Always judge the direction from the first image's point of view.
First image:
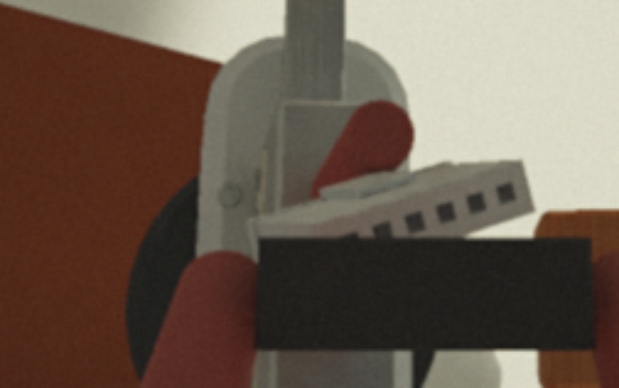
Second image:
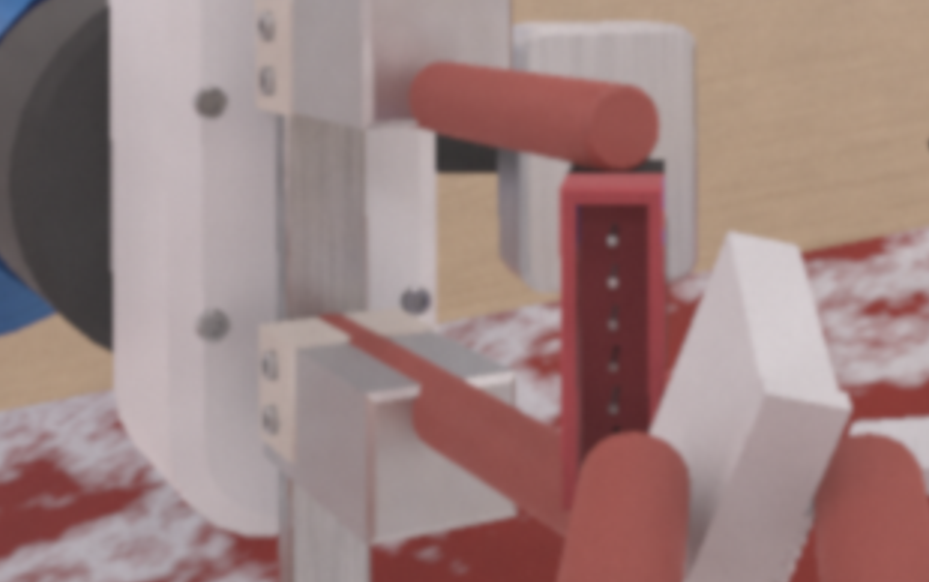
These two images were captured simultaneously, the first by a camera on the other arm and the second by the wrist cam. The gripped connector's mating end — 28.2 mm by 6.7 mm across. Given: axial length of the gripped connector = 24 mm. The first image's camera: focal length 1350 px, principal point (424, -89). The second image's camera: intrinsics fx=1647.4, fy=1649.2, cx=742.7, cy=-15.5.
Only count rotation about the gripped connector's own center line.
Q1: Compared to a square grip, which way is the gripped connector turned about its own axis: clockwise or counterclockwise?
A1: Counterclockwise

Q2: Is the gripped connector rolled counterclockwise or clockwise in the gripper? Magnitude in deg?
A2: 19.0 degrees counterclockwise

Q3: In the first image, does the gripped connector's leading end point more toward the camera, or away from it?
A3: Toward
